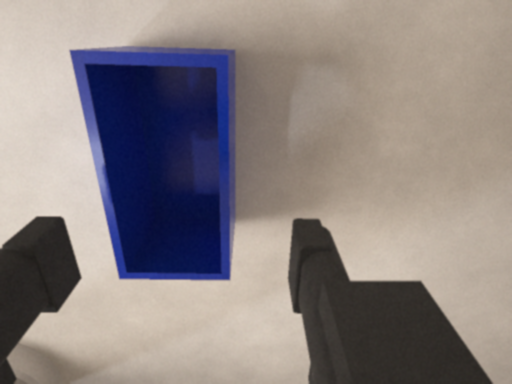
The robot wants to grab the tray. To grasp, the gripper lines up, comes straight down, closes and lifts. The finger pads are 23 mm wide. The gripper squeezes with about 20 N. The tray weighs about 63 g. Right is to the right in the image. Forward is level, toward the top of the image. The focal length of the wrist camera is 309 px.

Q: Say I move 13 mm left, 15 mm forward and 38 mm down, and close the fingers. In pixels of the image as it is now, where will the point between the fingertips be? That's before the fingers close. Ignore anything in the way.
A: [165, 166]

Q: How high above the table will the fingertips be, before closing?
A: 40 mm

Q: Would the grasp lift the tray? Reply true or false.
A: true

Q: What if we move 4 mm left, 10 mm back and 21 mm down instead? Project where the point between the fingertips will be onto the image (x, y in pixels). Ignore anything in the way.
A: [185, 238]

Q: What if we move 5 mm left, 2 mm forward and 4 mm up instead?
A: [162, 252]

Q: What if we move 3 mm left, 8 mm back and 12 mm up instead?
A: [169, 294]

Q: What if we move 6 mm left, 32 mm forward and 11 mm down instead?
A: [159, 150]

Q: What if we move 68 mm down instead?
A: [207, 172]

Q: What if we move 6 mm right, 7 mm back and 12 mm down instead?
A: [207, 245]

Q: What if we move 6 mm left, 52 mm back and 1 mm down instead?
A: [183, 349]
